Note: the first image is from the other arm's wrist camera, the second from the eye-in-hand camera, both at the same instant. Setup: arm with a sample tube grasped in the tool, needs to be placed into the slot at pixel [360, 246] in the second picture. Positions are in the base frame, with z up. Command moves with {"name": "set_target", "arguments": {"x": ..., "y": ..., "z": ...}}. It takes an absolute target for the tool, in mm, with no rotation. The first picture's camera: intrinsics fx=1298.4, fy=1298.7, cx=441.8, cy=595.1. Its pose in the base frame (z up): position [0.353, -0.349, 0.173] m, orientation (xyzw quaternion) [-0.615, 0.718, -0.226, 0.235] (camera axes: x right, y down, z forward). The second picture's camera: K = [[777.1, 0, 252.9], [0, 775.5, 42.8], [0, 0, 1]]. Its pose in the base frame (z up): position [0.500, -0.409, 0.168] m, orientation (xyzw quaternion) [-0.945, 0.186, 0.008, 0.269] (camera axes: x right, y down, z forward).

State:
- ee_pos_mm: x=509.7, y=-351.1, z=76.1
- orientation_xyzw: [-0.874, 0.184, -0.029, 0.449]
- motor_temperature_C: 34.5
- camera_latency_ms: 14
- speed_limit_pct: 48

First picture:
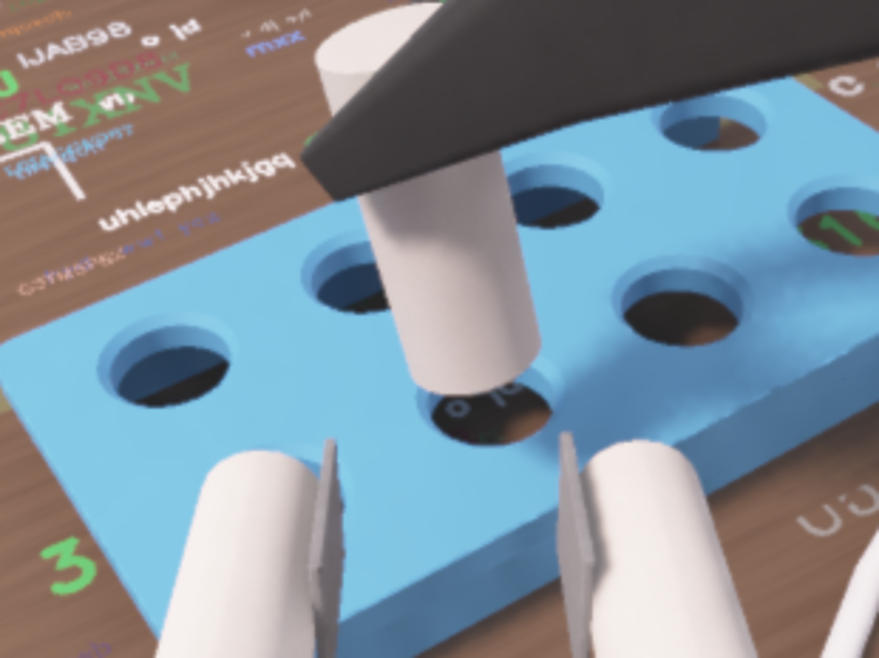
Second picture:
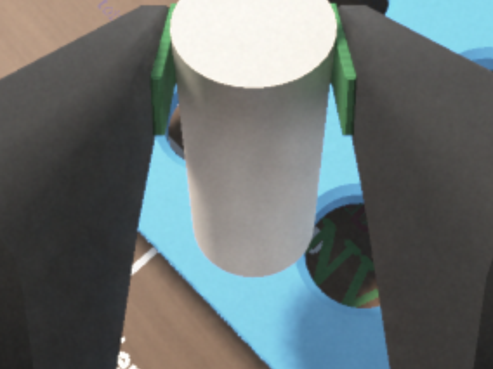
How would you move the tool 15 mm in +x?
{"name": "set_target", "arguments": {"x": 524.7, "y": -351.1, "z": 76.1}}

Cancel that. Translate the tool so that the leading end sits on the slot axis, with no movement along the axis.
{"name": "set_target", "arguments": {"x": 527.5, "y": -355.3, "z": 76.1}}
